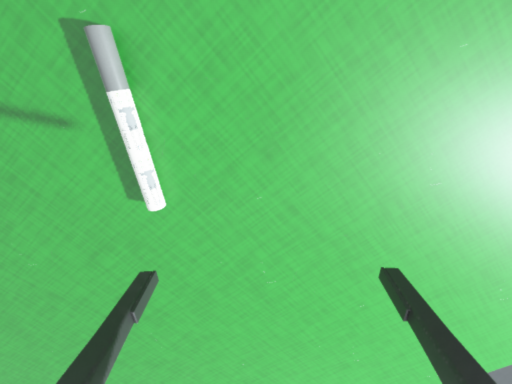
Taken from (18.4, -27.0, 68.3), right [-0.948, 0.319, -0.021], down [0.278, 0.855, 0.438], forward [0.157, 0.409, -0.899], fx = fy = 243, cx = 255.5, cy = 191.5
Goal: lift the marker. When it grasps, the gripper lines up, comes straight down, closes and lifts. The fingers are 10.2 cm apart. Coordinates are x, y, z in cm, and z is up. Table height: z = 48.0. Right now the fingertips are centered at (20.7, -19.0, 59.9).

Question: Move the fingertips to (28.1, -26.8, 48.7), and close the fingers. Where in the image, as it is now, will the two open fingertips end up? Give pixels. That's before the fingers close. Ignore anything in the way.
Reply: (83, 122) and (209, 117)

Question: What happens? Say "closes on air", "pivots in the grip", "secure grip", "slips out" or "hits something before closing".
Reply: secure grip
